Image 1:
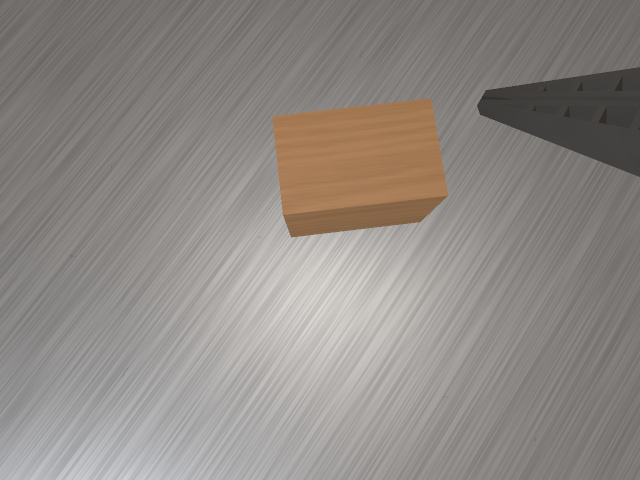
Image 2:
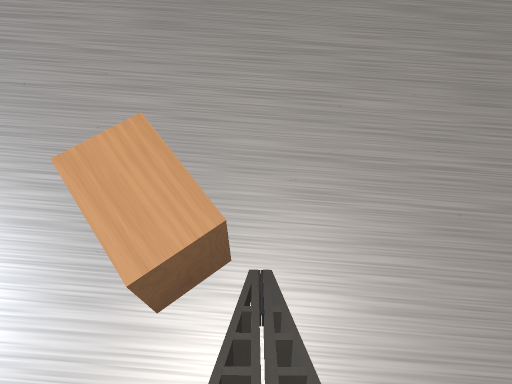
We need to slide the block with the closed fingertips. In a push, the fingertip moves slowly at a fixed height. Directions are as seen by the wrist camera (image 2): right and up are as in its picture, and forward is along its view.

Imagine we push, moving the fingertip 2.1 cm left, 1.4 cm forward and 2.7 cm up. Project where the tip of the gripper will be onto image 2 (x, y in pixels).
(205, 196)

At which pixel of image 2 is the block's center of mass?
(149, 214)

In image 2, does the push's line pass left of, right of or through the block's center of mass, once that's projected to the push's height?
Right of it

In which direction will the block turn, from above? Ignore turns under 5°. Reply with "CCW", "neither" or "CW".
CCW
